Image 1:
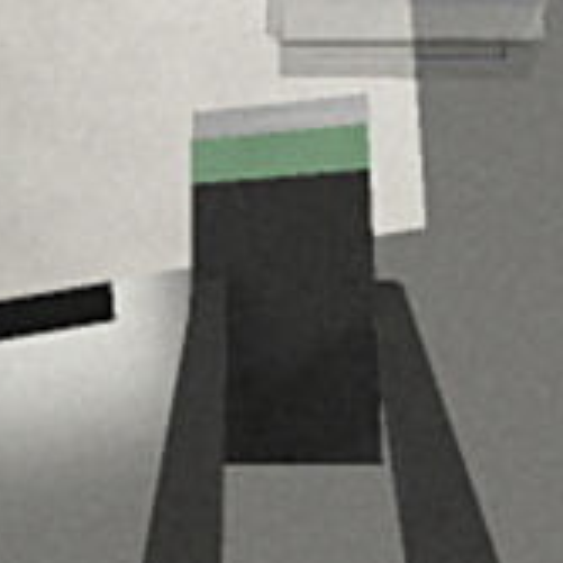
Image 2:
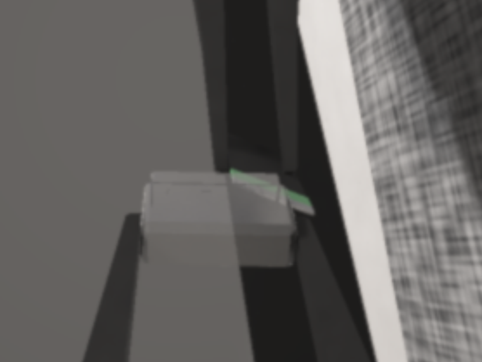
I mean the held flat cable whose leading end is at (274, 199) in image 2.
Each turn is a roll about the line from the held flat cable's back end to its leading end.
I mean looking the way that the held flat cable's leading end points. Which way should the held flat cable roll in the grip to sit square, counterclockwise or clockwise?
Clockwise

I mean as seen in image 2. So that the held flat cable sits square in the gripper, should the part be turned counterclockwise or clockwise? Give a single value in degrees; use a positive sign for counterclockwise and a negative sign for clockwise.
21.0
